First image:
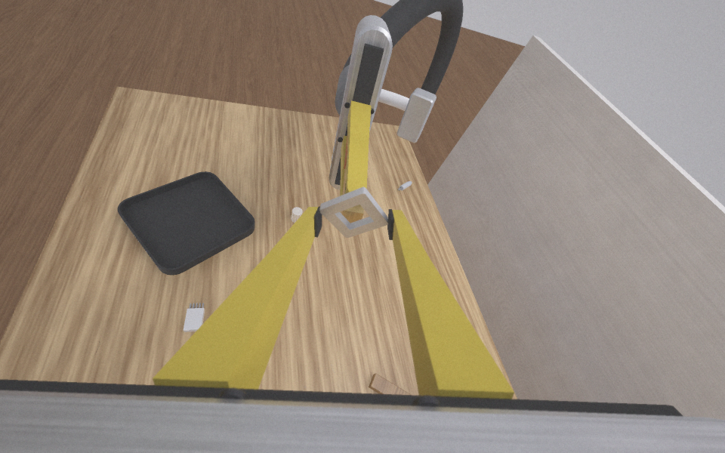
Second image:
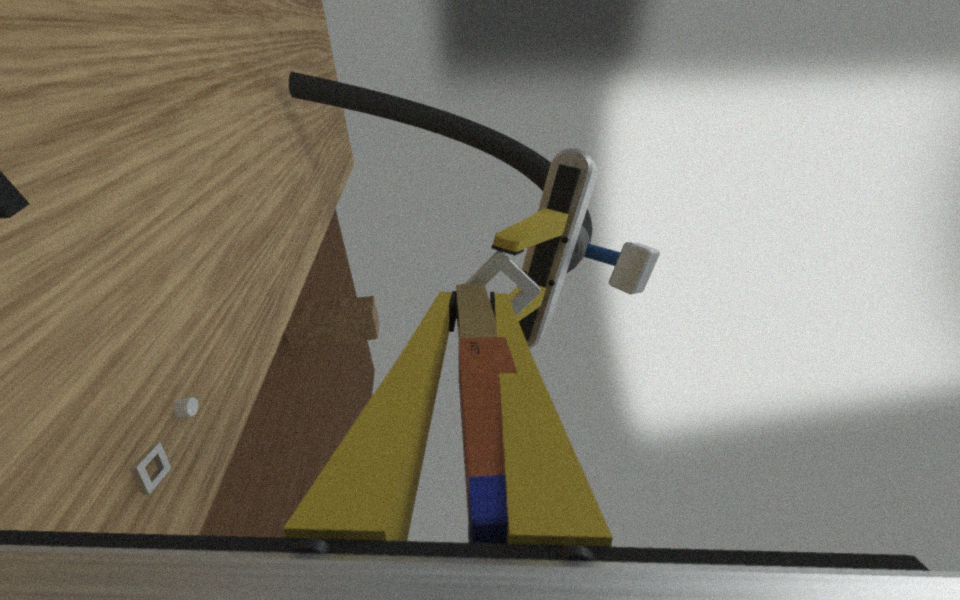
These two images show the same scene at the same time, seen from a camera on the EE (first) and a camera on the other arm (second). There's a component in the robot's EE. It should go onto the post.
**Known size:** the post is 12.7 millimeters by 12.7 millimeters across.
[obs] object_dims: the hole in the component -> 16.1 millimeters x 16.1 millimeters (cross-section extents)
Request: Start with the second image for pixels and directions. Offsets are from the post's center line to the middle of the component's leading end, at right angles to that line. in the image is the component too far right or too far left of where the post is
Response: too far right
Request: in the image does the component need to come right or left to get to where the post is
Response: left
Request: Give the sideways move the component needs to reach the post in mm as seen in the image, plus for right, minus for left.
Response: -14.0 mm
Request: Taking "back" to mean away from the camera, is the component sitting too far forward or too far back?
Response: too far back
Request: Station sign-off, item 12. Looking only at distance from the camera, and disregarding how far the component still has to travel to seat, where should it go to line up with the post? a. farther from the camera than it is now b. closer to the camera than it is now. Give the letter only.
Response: b
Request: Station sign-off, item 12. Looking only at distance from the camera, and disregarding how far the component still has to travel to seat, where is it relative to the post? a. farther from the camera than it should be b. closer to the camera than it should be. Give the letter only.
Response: a
